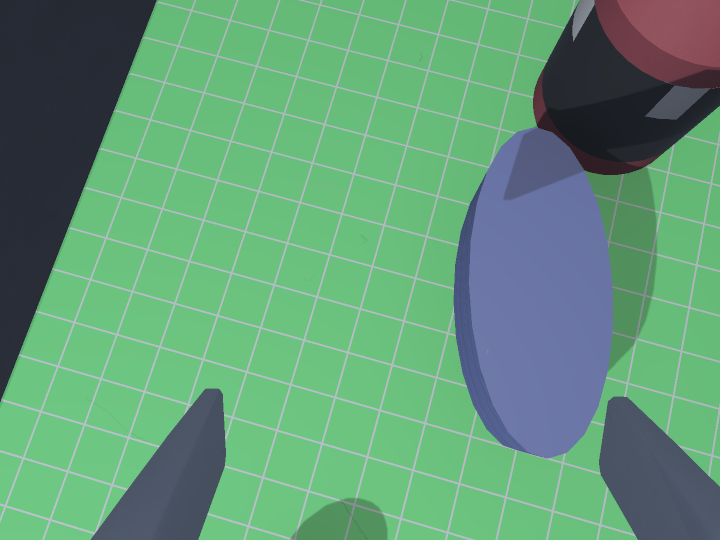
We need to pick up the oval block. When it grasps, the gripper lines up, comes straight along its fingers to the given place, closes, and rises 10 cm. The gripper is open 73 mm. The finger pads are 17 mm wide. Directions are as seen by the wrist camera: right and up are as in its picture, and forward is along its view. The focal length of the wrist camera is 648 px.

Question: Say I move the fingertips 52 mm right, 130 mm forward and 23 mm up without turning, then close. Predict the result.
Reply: It's held firmly, and lifts cleanly.
